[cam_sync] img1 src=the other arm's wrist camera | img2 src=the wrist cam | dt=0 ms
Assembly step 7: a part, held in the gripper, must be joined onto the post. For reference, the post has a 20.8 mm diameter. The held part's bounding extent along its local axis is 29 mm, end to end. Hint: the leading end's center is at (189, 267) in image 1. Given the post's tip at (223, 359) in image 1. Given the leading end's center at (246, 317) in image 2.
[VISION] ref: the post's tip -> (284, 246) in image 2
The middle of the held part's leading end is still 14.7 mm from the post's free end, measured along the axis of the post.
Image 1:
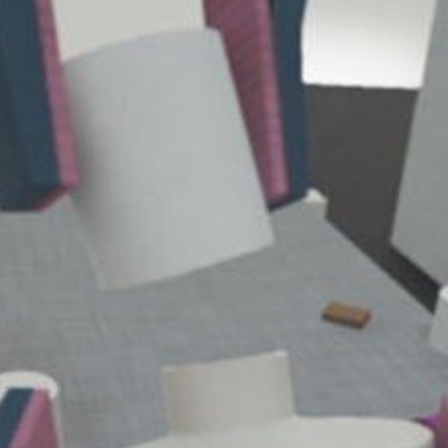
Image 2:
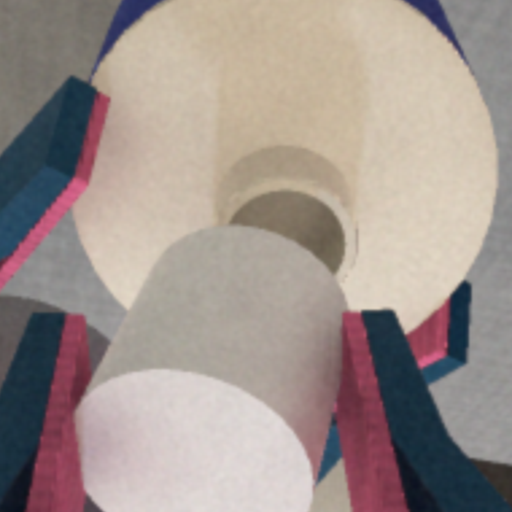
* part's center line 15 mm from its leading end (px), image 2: (219, 390)
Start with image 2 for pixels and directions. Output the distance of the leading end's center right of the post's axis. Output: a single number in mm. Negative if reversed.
-5
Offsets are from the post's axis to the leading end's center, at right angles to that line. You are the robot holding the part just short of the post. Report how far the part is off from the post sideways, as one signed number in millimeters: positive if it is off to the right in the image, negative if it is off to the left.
-5 mm
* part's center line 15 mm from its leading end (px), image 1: (157, 165)
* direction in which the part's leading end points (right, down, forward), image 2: [0.19, -0.65, 0.74]
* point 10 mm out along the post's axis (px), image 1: (214, 297)
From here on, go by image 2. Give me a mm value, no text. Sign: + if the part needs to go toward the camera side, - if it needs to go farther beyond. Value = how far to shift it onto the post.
2
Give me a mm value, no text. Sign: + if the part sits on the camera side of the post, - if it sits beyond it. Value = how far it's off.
-2
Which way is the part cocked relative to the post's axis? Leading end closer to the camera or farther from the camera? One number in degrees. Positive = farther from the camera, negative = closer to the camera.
-4
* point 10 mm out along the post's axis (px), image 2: (285, 283)
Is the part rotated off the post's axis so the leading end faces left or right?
right
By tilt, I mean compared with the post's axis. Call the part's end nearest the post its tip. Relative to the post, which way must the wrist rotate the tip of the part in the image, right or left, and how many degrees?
Left, 12 degrees
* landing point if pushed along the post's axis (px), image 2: (248, 262)
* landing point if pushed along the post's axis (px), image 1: (203, 362)
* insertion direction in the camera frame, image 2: [-0.01, -0.61, 0.79]
